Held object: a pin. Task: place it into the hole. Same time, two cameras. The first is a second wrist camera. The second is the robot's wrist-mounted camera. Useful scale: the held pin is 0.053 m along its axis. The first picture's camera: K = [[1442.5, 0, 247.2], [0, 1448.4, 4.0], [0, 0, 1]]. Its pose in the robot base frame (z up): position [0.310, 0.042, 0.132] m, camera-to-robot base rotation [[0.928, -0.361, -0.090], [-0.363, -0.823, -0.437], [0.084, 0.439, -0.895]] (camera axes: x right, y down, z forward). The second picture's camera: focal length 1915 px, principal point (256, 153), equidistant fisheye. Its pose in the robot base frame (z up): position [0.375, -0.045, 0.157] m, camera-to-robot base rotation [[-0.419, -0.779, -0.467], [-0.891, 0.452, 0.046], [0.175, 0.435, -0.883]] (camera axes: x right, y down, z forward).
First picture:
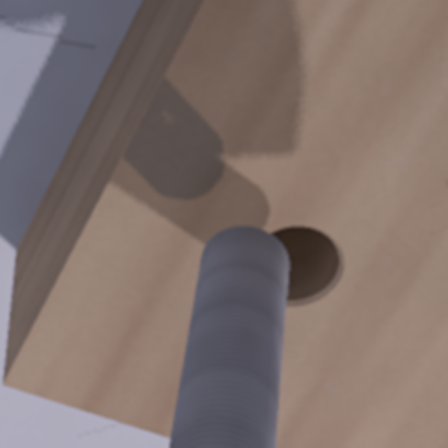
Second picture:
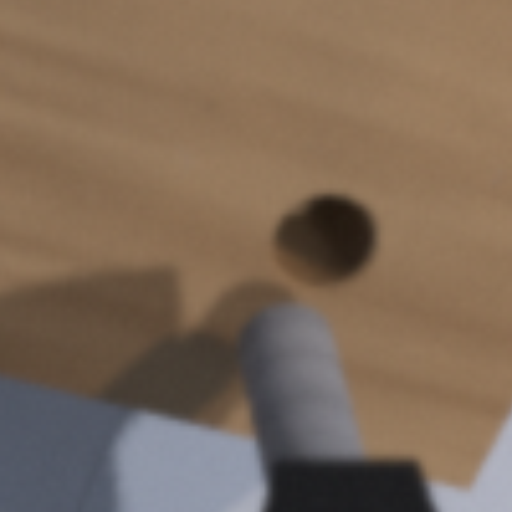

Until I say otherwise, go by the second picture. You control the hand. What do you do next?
Tilt the pin's tail end 4° to the right and 8° nearer to the camera, pivoting on its leading end. Shift the pin 6.0 mm to the right and 3.6 mm nearer to the camera. Then slide it straight in.
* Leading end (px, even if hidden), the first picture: (245, 258)
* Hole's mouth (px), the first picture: (295, 266)
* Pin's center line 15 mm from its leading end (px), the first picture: (232, 365)
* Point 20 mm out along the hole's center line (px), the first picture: (322, 414)
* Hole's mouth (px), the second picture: (324, 243)
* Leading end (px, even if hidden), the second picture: (282, 335)
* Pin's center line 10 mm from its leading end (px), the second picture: (302, 418)
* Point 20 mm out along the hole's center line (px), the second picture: (380, 372)
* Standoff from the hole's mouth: 5.0 mm
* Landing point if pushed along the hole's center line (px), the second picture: (271, 304)
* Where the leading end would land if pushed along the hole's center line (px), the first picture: (241, 226)
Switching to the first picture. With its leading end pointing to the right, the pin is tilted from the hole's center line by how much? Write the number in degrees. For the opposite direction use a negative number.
8
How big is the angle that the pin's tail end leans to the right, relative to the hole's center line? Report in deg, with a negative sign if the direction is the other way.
-8
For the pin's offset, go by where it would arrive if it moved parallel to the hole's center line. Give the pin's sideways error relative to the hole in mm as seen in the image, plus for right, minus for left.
-4.4 mm
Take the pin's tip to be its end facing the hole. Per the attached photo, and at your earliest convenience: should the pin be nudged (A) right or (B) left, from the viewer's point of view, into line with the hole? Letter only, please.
A
